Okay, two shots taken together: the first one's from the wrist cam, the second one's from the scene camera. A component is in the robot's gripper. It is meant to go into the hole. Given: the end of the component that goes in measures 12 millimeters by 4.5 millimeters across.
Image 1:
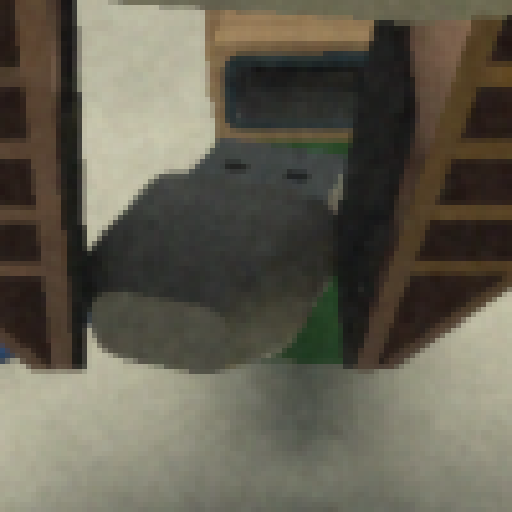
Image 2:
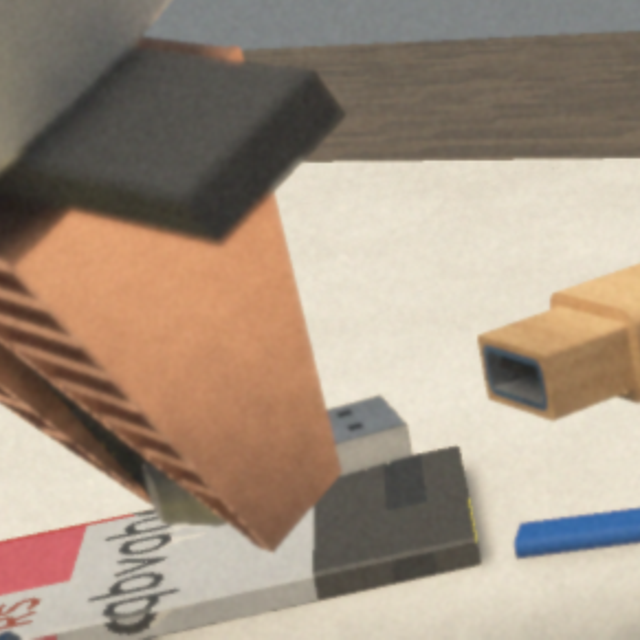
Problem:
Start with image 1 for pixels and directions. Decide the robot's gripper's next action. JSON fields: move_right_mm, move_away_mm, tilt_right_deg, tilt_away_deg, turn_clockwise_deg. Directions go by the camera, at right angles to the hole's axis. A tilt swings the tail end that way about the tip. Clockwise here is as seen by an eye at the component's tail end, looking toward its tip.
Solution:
{"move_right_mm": 0.5, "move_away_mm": -0.7, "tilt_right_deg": 13, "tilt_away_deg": -2, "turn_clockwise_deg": -3}
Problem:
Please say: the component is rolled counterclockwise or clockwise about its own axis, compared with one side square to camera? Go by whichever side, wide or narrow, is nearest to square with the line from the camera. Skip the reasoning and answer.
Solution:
counterclockwise
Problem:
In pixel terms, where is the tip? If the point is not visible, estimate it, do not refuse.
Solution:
[285, 171]
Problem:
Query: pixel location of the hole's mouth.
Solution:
[302, 92]
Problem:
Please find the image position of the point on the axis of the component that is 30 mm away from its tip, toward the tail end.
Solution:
[161, 332]
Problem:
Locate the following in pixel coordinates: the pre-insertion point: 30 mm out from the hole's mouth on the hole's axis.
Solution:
[282, 227]
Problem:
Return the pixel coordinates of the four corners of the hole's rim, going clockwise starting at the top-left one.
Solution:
[233, 64], [372, 62], [370, 120], [234, 120]
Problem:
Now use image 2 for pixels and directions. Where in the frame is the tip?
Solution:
[397, 424]
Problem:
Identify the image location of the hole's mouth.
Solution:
[515, 377]
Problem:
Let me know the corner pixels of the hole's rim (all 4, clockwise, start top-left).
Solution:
[486, 350], [537, 366], [544, 404], [493, 387]
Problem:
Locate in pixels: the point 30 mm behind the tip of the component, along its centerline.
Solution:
[154, 492]
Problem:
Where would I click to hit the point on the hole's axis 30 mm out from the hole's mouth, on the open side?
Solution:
[306, 454]
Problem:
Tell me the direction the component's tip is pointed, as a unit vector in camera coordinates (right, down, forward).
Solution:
[0.88, -0.21, 0.42]
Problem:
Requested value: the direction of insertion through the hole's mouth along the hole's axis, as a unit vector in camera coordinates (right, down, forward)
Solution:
[0.75, -0.23, 0.62]
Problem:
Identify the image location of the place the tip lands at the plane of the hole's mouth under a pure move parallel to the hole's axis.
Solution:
[513, 381]
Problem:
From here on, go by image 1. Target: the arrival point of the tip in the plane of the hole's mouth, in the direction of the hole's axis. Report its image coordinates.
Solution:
[296, 99]
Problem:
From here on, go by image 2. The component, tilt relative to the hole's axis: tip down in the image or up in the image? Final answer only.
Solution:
down
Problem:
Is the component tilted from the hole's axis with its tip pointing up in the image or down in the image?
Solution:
down
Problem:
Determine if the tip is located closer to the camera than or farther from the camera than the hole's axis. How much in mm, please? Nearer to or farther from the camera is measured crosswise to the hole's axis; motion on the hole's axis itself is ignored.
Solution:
farther, 0.7 mm
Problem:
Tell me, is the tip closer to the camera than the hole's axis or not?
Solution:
no
